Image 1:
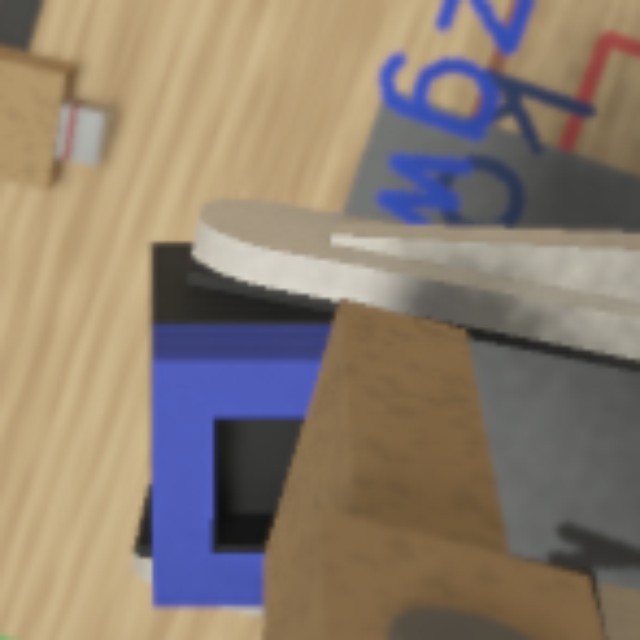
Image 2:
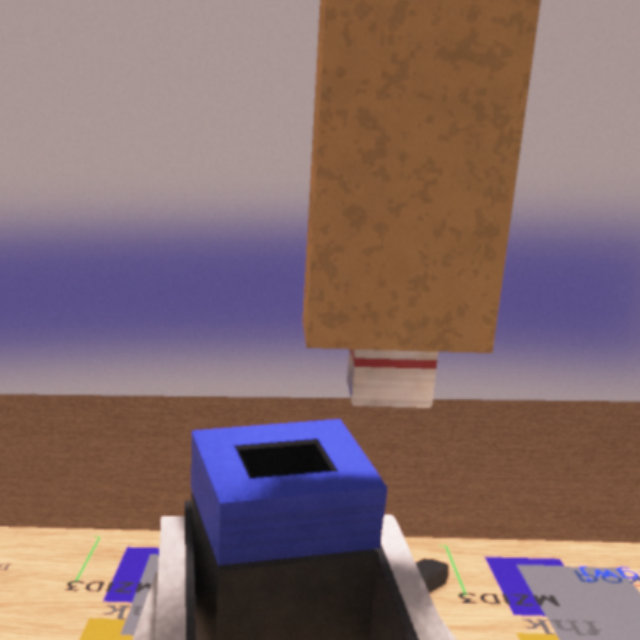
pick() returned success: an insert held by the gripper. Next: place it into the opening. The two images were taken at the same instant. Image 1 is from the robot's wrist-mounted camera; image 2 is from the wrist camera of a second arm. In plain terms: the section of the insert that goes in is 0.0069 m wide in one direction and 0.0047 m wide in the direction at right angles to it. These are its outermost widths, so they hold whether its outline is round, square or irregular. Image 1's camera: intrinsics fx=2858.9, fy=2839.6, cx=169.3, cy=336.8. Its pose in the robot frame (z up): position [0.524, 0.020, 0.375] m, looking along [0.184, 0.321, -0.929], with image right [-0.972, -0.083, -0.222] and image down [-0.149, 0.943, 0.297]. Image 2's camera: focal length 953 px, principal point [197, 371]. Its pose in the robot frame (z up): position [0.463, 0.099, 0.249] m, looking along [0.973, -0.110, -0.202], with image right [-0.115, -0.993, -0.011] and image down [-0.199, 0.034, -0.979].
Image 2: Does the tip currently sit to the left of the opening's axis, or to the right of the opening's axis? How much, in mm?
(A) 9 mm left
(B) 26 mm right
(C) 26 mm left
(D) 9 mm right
D
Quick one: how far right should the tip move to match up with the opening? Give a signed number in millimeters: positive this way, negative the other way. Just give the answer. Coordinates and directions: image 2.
-9
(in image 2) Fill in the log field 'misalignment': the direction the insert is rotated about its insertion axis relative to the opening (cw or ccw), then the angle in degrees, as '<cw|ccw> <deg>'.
cw 14
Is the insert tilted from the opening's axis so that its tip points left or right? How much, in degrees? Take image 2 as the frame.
right, 1°
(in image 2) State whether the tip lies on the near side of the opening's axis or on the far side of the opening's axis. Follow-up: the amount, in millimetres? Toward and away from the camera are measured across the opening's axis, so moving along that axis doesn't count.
near side, 1 mm
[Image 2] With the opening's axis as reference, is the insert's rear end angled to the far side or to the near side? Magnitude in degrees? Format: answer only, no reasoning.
far side, 3°
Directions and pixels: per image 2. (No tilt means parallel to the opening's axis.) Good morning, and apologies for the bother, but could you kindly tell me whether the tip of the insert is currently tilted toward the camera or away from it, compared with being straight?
Toward
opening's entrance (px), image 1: [267, 485]
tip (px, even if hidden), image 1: [360, 410]
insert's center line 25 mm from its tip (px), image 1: [374, 596]
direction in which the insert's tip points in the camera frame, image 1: [0.04, -0.32, 0.95]
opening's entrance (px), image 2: [284, 457]
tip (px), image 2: [388, 396]
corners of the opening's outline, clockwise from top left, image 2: [237, 446], [315, 440], [333, 469], [252, 476]
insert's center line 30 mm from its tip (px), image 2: [421, 36]
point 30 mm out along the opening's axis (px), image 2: [306, 138]
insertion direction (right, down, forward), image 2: [-0.02, 0.91, 0.42]
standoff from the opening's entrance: 8 mm
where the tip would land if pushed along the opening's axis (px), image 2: [378, 475]
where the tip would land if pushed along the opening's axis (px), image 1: [349, 361]
